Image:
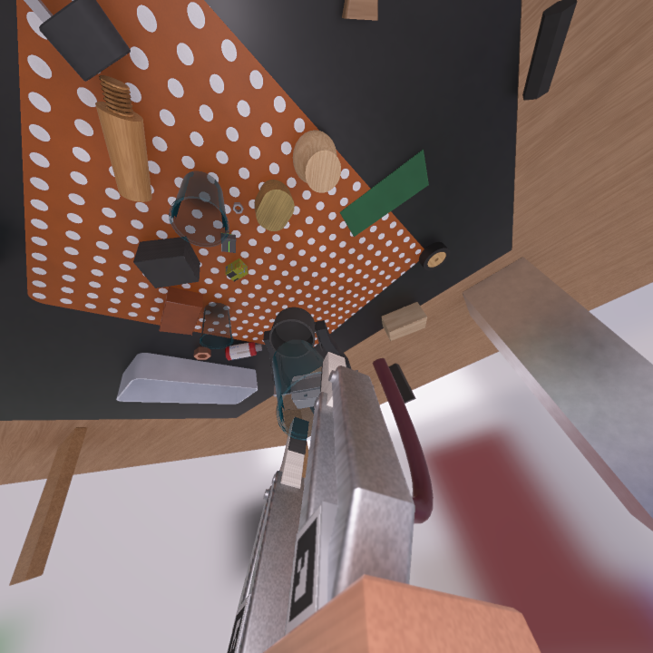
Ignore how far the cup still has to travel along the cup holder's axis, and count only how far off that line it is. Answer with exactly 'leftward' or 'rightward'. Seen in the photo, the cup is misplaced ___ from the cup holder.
rightward
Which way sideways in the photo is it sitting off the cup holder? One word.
right
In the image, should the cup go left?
Yes
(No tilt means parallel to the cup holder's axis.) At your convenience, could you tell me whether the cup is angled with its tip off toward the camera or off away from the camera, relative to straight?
Away
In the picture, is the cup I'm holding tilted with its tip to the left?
Yes
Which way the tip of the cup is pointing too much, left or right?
It points too much to the left.
